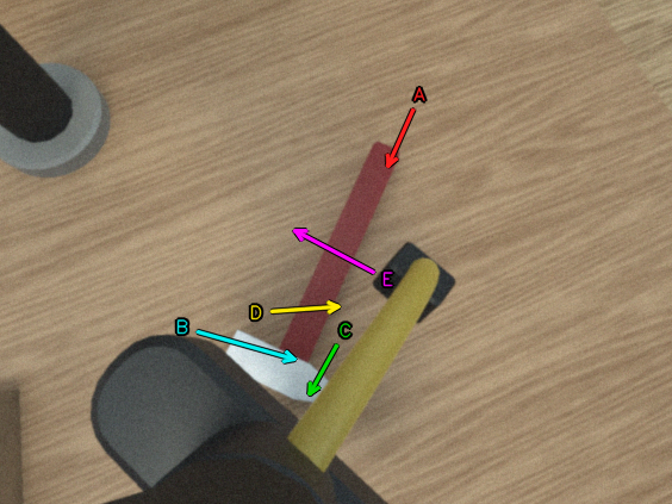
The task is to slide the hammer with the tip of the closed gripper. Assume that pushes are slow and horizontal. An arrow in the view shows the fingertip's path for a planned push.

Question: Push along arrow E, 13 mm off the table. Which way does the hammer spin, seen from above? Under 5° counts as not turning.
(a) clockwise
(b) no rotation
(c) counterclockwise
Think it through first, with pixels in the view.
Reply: The push goes from (373, 272) to (295, 230).
In the view, it goes mostly left.
The center of mass is at (288, 356).
The push's line passes above the center of mass.
Pushing left, above the center of mass, turns it counterclockwise.
Answer: c
